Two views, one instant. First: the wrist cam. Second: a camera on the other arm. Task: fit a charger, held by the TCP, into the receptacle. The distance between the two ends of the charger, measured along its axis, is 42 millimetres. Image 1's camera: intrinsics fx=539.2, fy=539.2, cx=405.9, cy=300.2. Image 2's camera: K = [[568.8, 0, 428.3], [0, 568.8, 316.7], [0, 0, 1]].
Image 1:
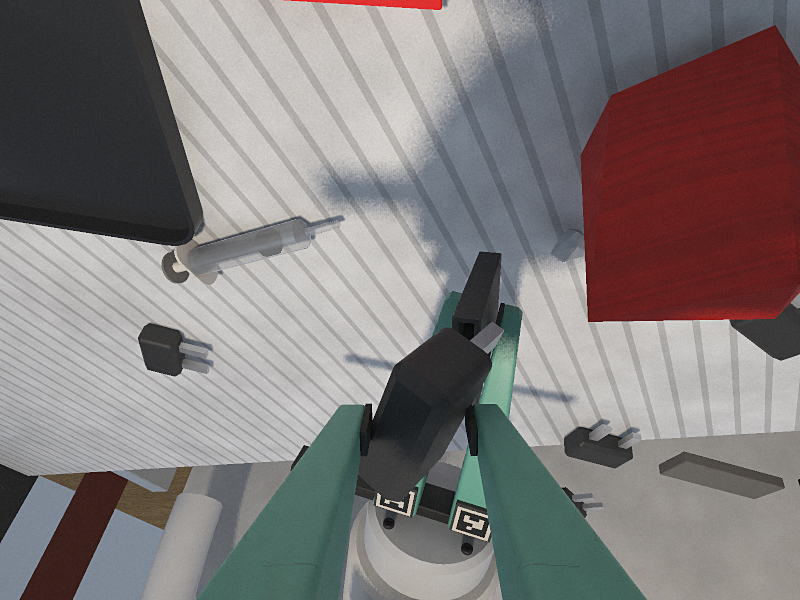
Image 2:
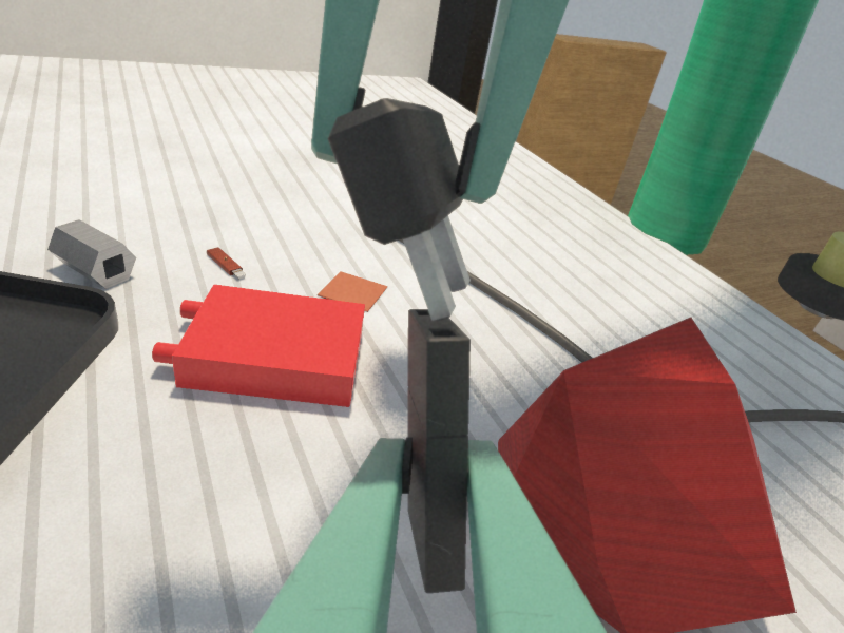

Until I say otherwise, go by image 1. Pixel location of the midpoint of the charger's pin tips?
[479, 360]
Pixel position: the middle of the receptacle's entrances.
[464, 366]
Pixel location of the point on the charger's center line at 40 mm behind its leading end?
[396, 439]
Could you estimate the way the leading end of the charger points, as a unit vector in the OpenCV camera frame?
[0.58, -0.37, 0.73]
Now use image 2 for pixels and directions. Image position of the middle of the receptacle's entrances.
[435, 321]
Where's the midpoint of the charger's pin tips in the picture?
[453, 300]
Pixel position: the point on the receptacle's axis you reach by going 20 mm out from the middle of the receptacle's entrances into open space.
[436, 226]
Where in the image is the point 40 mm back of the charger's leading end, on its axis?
[390, 120]
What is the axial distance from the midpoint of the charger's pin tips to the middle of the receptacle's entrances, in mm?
4 mm
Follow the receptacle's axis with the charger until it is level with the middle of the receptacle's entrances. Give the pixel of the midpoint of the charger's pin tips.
[453, 317]
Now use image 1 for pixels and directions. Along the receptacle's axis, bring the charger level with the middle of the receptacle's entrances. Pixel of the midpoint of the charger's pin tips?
[481, 354]
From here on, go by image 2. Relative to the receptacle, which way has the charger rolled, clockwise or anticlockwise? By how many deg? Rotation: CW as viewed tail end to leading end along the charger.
Clockwise, 21.3 degrees
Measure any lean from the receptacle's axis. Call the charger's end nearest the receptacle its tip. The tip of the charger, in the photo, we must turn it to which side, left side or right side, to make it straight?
left
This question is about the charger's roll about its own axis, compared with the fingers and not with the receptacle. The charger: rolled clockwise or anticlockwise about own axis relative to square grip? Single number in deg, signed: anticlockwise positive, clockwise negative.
-21.2
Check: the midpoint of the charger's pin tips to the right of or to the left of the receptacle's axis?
Right
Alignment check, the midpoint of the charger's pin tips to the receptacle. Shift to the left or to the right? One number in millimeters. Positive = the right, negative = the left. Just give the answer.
-4
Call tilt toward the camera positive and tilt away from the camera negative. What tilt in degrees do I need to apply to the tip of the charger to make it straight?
+3.8°
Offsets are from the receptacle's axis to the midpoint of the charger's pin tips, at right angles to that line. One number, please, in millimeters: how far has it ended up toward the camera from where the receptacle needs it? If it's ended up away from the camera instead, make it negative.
-6 mm
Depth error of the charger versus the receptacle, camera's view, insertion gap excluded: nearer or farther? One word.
farther
